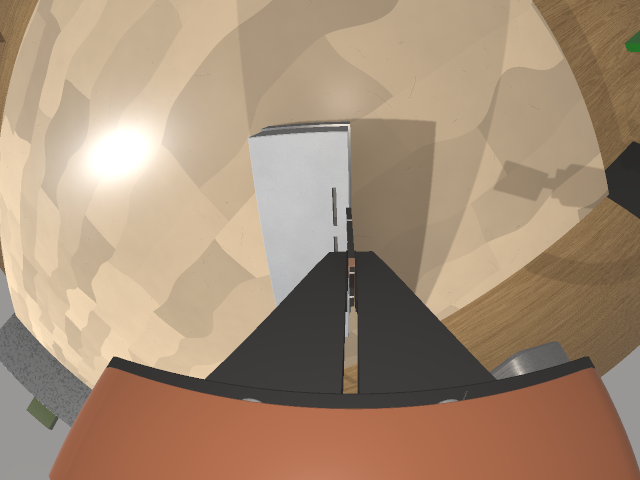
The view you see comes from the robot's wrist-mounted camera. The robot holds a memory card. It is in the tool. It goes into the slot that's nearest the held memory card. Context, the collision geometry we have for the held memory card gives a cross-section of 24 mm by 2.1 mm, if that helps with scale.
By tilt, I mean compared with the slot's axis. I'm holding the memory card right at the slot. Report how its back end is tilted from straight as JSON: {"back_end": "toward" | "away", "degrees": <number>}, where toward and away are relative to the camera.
{"back_end": "away", "degrees": 13.4}

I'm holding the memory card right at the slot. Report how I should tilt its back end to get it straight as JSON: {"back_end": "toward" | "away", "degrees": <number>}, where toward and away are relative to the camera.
{"back_end": "toward", "degrees": 13.4}

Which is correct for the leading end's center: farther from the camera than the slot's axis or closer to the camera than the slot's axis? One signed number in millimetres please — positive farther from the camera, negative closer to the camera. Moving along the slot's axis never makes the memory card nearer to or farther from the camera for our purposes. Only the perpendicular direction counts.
-7.6

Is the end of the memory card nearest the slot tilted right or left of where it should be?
left

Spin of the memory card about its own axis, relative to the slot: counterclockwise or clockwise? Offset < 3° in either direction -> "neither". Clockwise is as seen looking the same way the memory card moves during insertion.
neither

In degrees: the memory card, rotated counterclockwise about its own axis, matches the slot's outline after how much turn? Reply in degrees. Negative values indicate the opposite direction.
-0.9
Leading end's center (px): (349, 229)
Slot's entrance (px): (334, 207)
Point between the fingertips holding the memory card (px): (351, 256)
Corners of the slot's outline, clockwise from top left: (331, 187), (336, 187), (337, 225), (333, 225)
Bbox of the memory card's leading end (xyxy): [346, 207, 351, 249]
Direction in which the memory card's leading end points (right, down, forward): [0.03, -0.69, 0.72]
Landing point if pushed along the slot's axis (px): (348, 195)
